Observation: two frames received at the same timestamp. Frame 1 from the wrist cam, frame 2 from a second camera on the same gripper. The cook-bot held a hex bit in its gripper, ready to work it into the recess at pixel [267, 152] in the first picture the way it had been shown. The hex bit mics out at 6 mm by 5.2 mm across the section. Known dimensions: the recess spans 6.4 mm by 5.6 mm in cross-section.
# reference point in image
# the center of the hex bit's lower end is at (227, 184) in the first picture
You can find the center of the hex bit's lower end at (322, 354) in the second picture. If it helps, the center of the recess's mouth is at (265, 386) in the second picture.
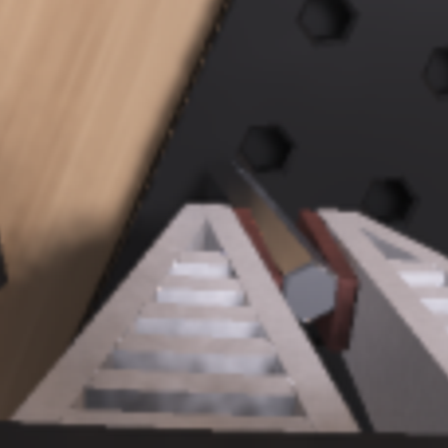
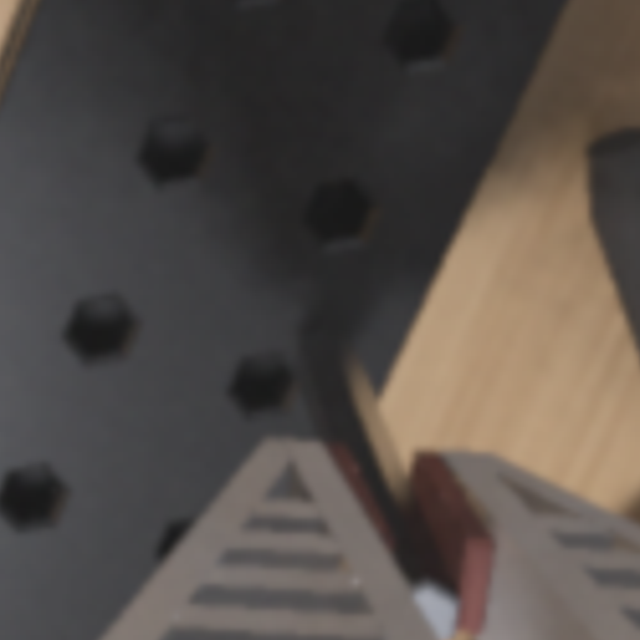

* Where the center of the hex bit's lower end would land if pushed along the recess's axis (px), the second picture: (316, 348)
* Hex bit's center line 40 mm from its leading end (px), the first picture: (293, 270)
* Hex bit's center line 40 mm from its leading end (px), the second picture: (401, 566)
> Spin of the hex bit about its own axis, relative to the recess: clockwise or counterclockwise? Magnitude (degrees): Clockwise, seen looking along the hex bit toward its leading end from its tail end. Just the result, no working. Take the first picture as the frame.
Counterclockwise, 18°
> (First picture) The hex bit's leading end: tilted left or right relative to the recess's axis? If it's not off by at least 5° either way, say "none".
Left
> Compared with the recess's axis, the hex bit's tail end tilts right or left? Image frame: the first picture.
Right
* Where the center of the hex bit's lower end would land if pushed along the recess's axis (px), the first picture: (226, 179)
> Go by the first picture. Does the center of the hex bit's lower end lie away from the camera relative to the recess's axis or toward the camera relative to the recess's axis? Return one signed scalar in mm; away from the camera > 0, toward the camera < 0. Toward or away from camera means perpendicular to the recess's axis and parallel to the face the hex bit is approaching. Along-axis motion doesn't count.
+3
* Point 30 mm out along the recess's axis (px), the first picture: (285, 226)
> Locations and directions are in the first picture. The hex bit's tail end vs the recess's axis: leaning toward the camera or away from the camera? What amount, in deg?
Toward, 3°
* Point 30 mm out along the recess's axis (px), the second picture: (355, 511)
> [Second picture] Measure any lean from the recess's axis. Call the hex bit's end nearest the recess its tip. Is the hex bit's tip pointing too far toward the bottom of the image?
No
